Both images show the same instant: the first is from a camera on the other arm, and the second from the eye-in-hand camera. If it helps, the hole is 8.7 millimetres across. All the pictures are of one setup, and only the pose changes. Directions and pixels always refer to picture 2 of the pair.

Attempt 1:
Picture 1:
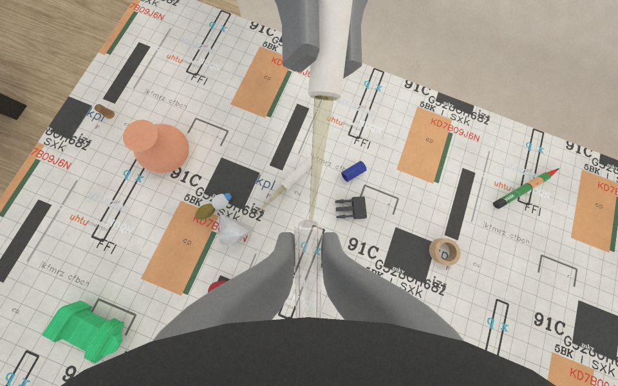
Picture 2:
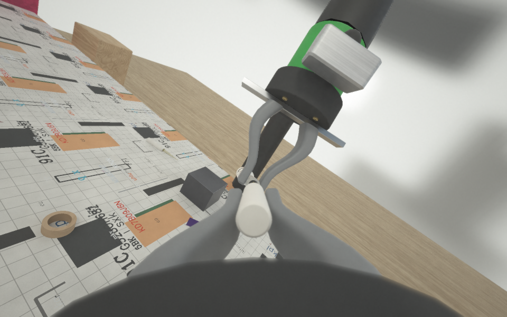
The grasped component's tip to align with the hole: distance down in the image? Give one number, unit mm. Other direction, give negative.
2
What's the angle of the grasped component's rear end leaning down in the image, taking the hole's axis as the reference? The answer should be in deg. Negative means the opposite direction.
0
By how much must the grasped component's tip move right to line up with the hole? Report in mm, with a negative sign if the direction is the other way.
0
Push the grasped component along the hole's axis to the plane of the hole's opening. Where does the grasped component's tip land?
(253, 182)

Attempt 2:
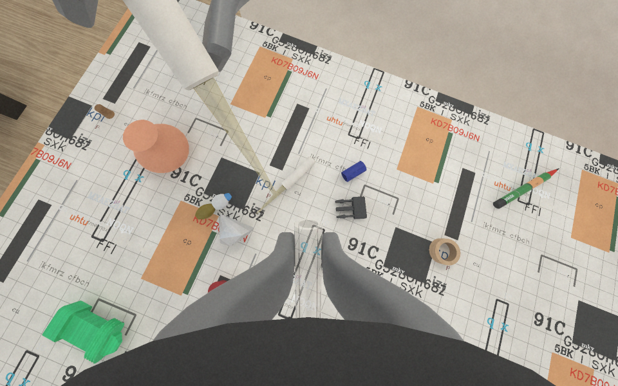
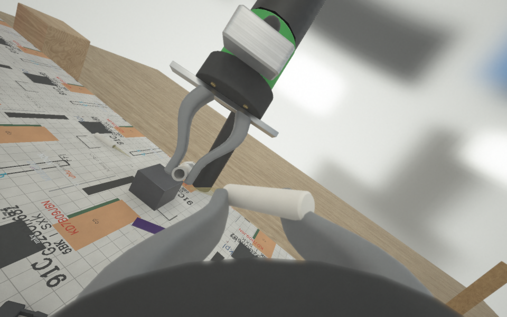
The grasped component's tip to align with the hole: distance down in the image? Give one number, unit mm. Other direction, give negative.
-11
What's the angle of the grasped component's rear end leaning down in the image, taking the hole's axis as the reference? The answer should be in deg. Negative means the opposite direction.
-2
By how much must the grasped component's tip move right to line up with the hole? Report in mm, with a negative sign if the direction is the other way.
-10
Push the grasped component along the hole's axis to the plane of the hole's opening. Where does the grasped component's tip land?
(191, 186)

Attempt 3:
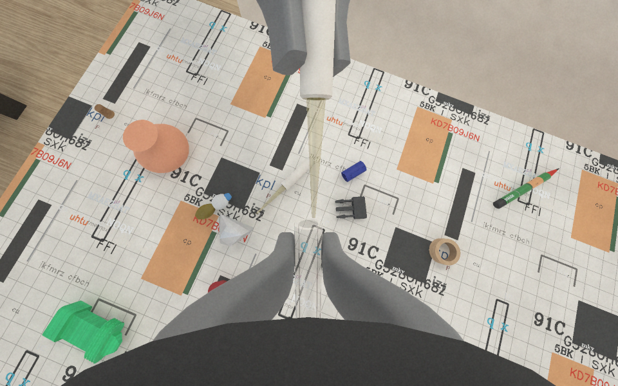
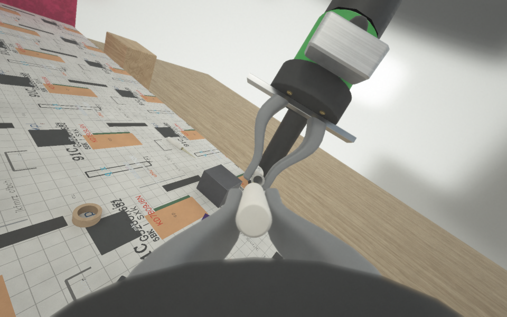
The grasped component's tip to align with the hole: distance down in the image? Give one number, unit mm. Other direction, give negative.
-2
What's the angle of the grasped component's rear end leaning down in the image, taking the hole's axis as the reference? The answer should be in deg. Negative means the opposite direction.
0
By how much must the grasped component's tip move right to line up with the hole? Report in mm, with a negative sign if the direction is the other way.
4
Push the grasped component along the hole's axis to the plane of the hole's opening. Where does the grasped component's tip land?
(253, 182)
